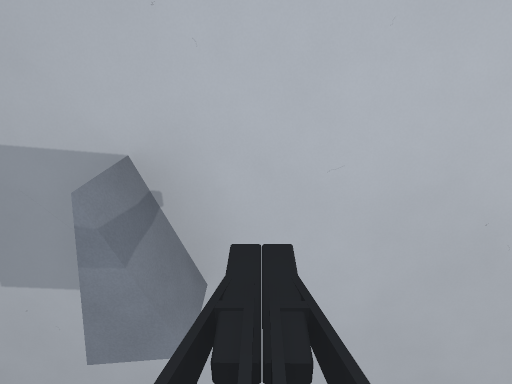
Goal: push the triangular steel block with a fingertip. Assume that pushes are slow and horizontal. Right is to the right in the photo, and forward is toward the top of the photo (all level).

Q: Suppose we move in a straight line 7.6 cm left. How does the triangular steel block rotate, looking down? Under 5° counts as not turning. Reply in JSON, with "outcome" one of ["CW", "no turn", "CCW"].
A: {"outcome": "CCW"}

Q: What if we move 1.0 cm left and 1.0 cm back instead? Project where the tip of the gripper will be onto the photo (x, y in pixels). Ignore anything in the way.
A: (233, 276)
